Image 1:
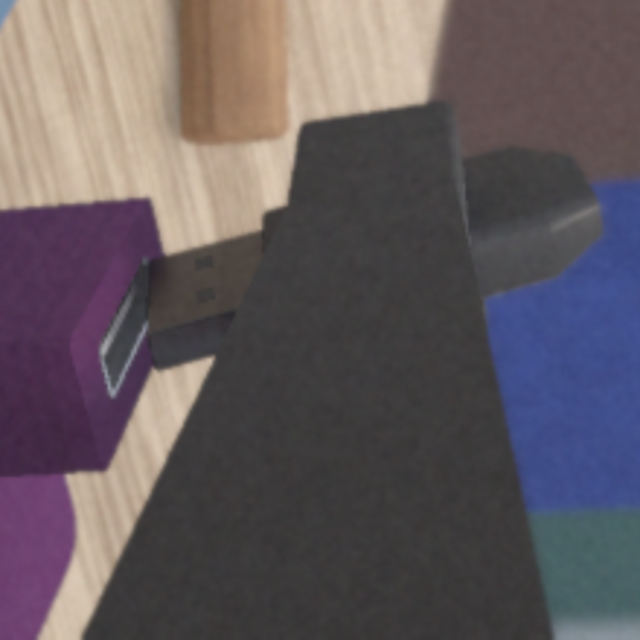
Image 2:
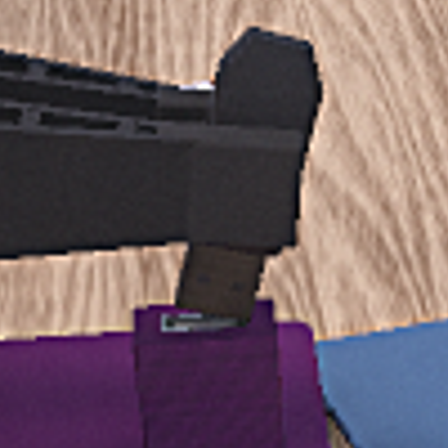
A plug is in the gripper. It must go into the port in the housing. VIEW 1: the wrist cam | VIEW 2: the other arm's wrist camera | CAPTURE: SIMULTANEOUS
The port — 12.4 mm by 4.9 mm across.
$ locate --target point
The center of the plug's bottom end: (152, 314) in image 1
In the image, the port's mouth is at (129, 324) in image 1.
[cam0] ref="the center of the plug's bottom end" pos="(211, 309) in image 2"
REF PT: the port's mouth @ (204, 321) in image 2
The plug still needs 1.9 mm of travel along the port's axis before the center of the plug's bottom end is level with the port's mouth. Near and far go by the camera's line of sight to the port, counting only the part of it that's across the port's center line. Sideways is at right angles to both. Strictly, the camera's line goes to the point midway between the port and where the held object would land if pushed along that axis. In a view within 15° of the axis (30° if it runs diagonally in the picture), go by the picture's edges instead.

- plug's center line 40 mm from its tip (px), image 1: (536, 207)
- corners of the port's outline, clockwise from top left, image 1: (144, 261), (155, 302), (112, 392), (100, 348)

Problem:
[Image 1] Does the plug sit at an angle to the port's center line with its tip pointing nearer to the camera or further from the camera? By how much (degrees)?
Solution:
nearer, 14 degrees

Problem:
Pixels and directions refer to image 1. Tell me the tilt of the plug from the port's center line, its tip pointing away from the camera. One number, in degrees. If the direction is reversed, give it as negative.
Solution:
-14
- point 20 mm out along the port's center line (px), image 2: (193, 203)

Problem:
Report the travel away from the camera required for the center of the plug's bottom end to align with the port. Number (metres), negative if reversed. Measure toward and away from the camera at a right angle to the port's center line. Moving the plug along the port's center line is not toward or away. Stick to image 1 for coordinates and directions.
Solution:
-0.0010

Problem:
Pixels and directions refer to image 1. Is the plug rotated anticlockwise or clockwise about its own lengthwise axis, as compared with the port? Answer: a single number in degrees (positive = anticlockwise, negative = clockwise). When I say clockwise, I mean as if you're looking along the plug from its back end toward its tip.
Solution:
0

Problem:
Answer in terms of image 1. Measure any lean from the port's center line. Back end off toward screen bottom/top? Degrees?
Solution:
Toward screen top, 11°

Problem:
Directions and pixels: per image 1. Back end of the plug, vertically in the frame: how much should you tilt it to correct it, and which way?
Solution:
11°, down

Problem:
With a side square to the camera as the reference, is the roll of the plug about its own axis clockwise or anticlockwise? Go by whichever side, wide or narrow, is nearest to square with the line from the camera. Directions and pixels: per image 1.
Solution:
anticlockwise
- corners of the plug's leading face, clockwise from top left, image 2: (173, 295), (249, 311), (250, 323), (173, 307)
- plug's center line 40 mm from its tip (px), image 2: (272, 73)
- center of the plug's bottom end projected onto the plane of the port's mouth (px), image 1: (133, 315)
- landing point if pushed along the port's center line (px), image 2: (212, 320)
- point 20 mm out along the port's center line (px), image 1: (327, 310)
